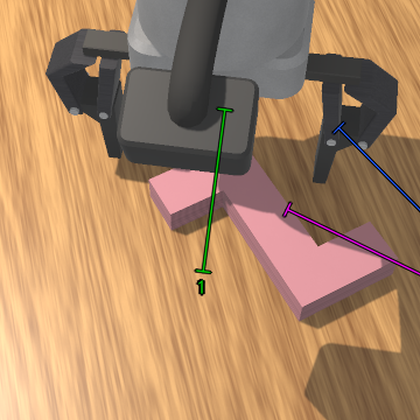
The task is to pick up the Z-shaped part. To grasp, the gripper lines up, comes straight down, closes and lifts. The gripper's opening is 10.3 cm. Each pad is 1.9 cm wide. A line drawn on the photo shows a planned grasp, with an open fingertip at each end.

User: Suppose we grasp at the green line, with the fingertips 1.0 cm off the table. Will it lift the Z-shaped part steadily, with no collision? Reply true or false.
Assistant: true
